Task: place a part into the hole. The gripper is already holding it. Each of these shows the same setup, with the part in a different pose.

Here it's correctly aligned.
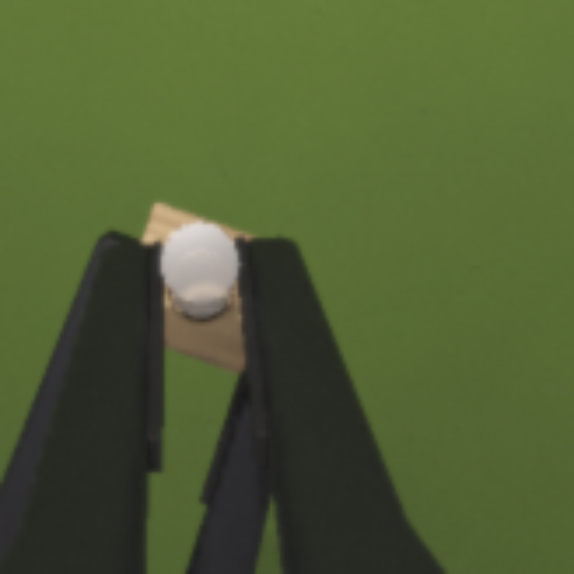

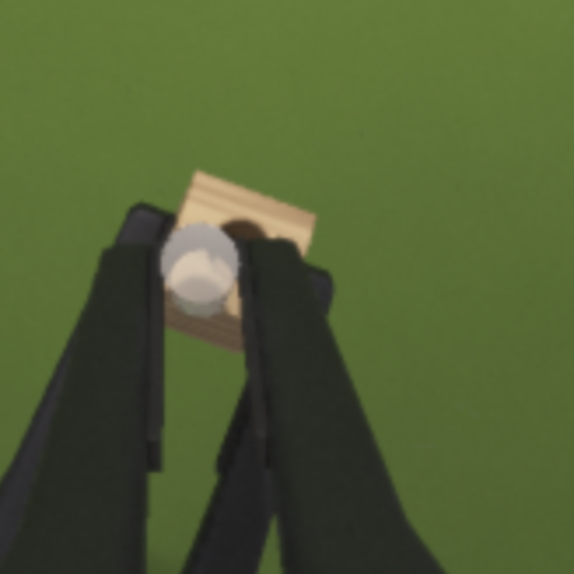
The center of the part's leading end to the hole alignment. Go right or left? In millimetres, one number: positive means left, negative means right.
-7.1
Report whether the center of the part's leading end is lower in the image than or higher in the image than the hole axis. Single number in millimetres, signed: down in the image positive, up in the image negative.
5.8
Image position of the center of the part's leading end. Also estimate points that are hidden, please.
[201, 284]
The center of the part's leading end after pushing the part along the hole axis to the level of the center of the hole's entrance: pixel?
[194, 291]

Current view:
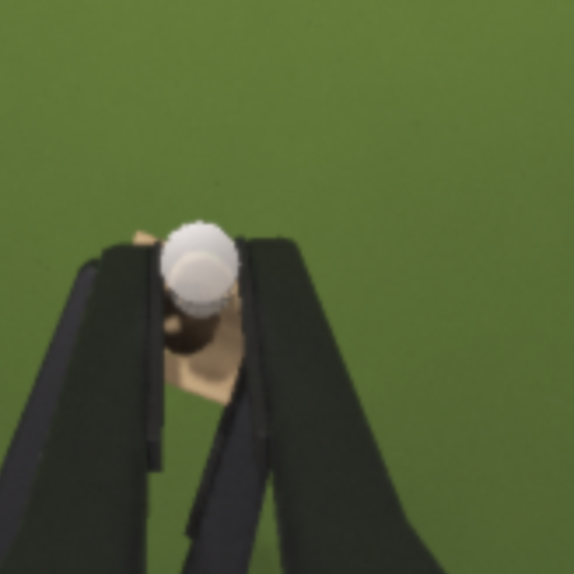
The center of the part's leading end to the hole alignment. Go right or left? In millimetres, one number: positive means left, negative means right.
2.5
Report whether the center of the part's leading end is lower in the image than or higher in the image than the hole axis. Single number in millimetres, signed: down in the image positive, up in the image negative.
-4.6
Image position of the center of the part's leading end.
[200, 284]
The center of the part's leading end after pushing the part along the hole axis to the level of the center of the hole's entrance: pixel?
[201, 285]

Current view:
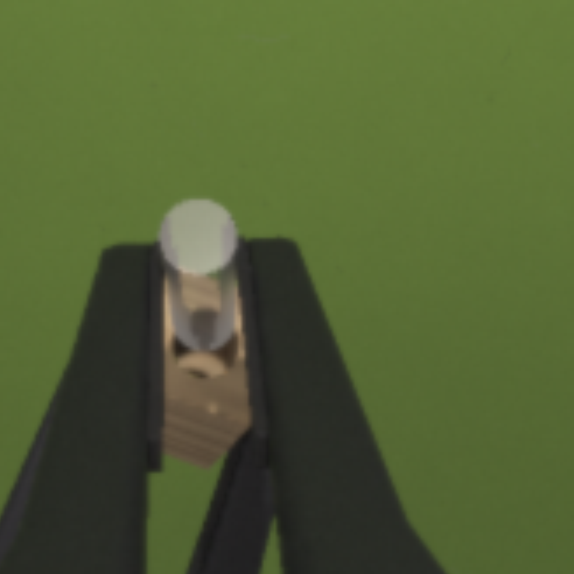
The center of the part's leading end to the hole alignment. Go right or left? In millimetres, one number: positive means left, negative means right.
-1.7
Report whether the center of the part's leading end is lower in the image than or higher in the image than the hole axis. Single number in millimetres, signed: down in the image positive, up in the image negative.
-0.7
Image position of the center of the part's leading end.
[203, 319]
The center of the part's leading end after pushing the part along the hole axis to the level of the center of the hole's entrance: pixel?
[194, 337]

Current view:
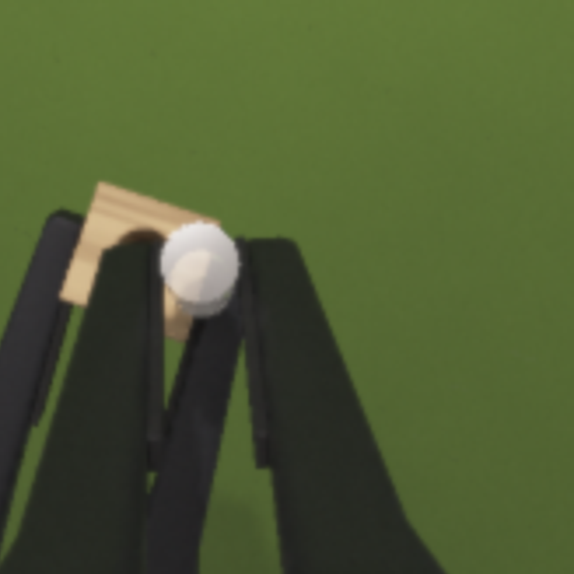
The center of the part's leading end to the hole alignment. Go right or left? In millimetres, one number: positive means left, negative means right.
8.8
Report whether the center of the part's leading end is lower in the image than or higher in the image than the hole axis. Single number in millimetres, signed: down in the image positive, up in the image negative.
4.1
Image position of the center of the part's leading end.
[201, 284]
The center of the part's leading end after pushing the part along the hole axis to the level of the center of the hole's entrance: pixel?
[200, 288]

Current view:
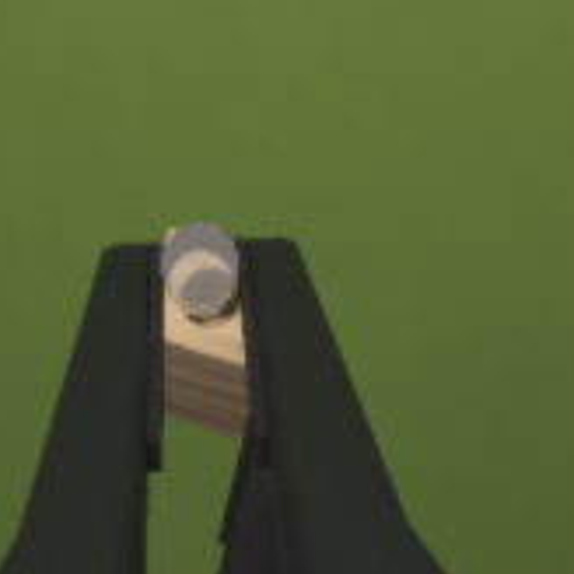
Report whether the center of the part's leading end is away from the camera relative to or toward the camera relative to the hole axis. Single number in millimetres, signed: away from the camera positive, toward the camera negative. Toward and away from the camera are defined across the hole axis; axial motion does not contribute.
-7.5
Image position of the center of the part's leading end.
[201, 284]
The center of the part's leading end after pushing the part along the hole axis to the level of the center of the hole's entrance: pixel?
[211, 343]

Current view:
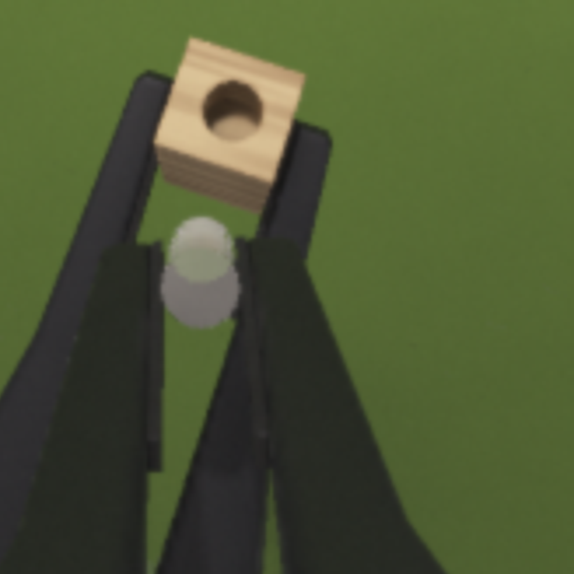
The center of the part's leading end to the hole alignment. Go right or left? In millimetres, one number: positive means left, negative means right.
-5.2
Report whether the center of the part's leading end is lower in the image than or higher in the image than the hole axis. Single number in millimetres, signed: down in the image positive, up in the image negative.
22.8
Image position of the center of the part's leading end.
[201, 248]
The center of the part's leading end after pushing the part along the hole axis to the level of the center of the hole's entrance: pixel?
[202, 255]

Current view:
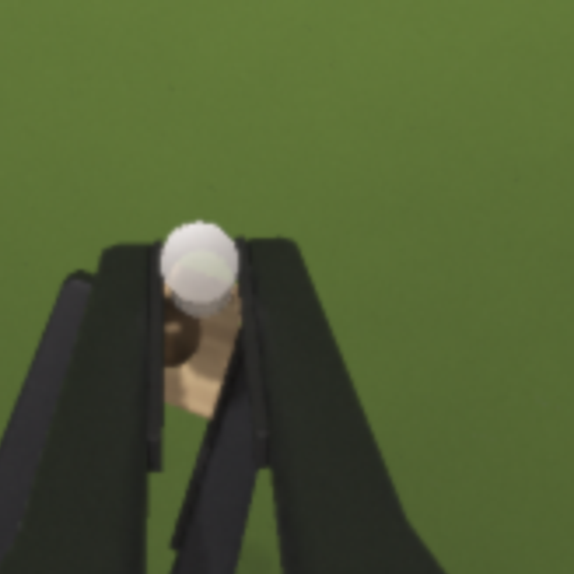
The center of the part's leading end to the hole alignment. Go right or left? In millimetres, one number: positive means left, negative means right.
4.9
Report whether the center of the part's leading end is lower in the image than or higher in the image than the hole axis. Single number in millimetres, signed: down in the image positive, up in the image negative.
-6.4
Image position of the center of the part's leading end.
[201, 284]
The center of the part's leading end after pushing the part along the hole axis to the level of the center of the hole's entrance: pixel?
[201, 285]
